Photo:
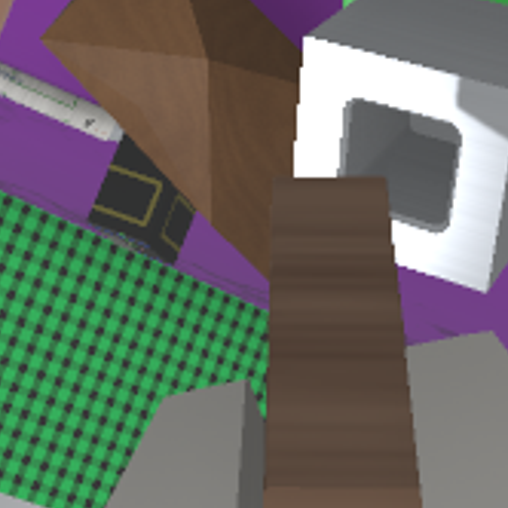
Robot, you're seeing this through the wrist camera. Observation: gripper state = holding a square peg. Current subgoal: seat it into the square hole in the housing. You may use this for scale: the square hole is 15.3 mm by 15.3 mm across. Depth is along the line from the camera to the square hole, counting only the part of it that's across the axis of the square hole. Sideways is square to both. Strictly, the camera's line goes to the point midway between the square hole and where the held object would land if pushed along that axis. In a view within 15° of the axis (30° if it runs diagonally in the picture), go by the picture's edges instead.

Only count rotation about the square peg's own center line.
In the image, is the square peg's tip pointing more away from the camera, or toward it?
away
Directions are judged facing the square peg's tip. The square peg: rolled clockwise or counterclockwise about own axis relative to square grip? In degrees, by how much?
15° counterclockwise
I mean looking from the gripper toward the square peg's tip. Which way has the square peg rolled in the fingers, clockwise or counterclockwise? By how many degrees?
15° clockwise
